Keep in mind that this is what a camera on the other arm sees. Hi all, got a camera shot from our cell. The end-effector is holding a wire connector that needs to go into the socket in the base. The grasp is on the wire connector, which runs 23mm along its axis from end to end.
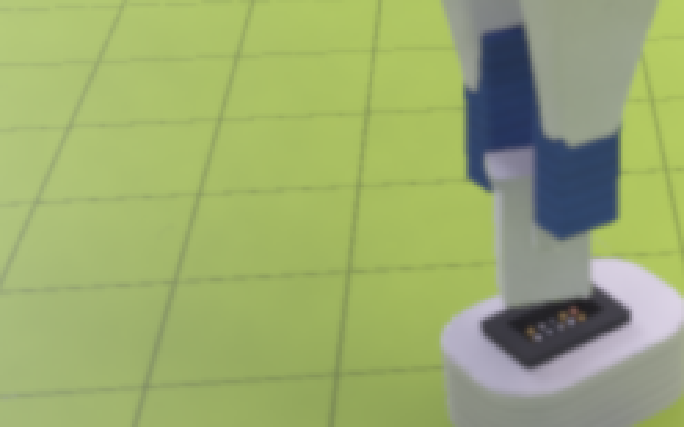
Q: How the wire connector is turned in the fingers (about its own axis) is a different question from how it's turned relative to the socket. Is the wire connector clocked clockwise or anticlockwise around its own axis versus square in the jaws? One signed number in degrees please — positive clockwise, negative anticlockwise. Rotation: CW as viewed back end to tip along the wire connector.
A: 24
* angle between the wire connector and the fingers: 6°
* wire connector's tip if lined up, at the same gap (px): (554, 284)
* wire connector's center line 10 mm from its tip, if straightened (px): (541, 232)
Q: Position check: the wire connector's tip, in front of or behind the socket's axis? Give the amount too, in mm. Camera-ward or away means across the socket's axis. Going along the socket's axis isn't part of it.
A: in front, 1.2 mm
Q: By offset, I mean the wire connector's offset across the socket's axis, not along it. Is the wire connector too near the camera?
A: Yes
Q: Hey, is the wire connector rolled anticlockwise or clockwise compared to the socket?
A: clockwise
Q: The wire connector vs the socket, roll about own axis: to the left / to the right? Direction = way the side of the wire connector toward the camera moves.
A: left
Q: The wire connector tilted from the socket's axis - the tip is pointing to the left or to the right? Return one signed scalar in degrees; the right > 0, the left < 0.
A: -1
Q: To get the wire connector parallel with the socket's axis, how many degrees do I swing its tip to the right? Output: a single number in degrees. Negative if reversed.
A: 1
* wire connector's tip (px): (544, 289)
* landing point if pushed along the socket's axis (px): (545, 321)
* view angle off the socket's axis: 54°
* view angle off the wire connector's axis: 53°
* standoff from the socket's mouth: 5.8 mm
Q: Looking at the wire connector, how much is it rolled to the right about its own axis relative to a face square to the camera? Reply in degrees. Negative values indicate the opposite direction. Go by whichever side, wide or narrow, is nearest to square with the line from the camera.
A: 11
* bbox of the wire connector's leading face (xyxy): [496, 270, 592, 308]
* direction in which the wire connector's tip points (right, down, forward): [-0.05, 0.82, 0.58]
